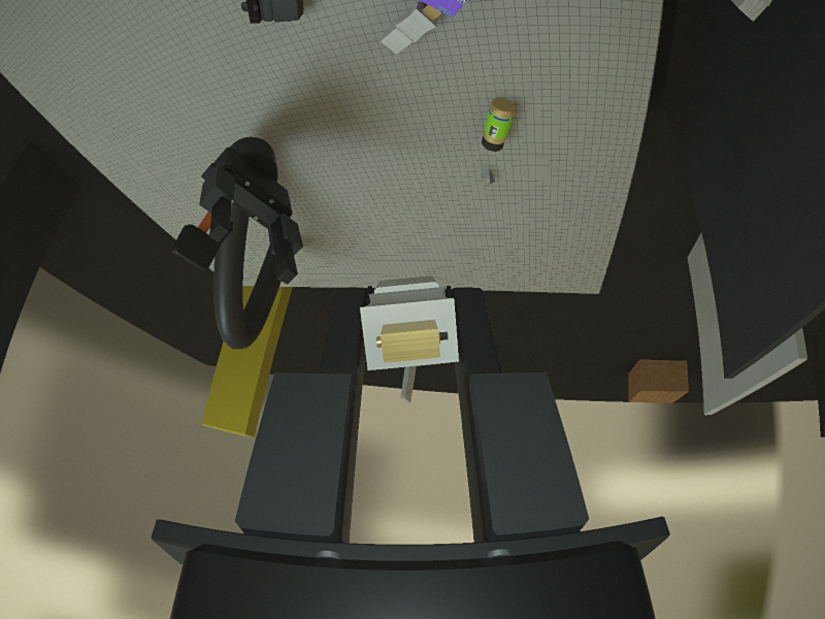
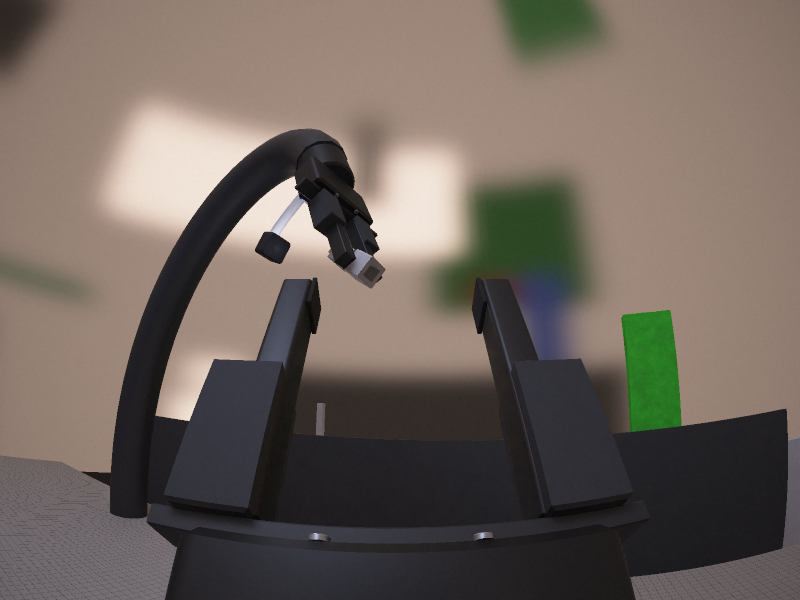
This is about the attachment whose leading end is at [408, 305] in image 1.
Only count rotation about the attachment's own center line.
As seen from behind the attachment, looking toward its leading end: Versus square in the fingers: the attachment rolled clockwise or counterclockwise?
Counterclockwise
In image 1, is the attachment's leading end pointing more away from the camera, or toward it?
Away
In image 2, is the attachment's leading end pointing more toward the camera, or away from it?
Toward
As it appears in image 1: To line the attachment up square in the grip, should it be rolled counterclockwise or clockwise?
Clockwise
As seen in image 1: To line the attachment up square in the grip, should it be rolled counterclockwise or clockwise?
Clockwise
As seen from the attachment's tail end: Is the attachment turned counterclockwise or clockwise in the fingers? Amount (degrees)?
6° counterclockwise
